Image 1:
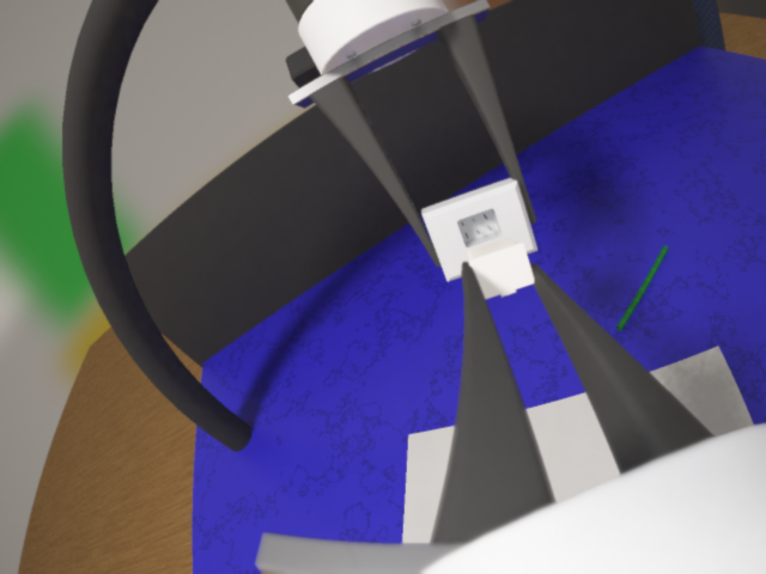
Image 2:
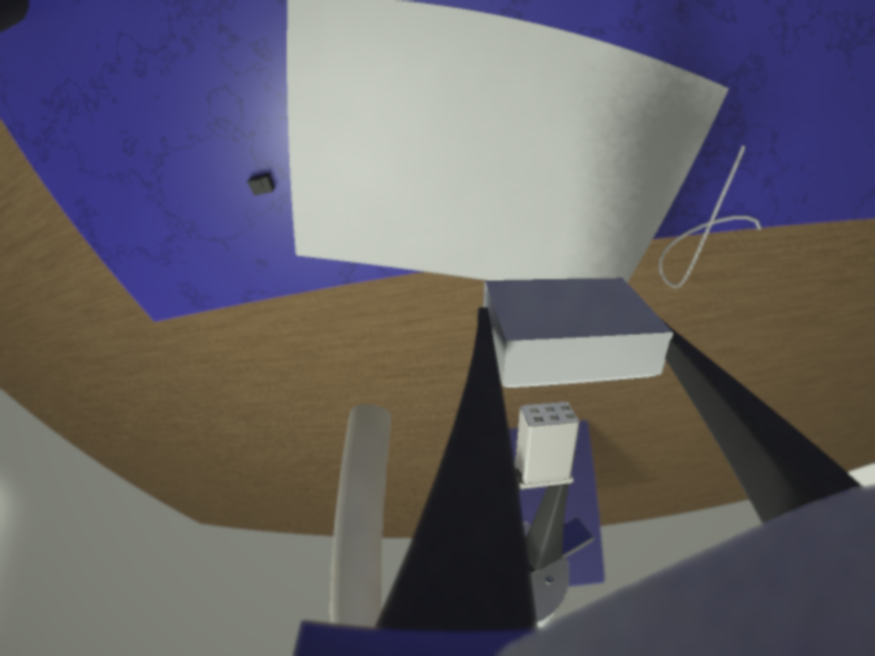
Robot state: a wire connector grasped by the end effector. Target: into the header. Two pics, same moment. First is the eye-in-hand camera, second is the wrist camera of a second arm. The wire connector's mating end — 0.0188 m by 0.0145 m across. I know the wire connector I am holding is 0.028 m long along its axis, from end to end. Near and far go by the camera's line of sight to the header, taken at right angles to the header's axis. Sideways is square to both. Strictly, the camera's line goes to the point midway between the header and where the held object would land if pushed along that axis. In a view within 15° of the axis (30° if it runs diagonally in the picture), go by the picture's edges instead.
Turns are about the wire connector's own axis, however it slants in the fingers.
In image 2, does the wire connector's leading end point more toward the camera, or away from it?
toward

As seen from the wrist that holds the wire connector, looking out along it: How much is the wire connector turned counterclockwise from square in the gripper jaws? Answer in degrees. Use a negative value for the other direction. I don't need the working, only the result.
+21

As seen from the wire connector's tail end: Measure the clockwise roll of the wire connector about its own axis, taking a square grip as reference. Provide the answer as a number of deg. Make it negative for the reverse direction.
-21

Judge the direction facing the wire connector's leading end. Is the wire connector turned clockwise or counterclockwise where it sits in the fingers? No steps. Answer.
clockwise
